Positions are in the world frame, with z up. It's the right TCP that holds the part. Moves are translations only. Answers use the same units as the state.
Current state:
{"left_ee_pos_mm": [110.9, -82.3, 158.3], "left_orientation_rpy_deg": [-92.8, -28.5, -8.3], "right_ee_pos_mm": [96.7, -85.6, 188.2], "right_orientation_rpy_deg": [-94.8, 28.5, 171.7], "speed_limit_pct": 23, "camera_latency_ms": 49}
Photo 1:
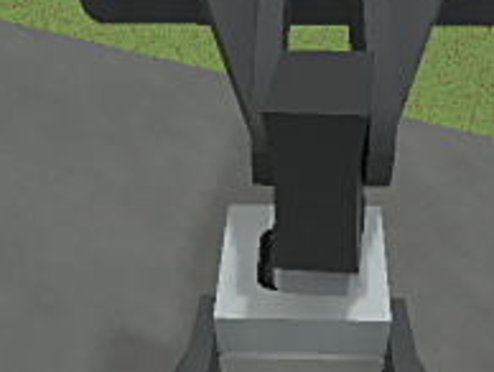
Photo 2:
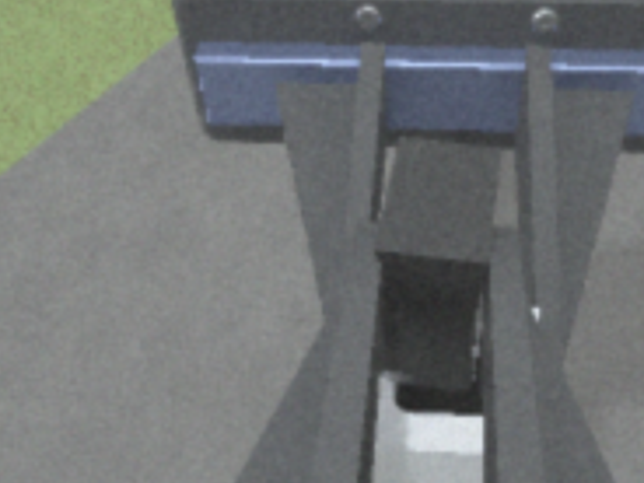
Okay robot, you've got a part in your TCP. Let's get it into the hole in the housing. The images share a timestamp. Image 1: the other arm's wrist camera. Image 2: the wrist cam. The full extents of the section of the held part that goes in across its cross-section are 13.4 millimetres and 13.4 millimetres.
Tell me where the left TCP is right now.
[110.9, -82.3, 158.3]
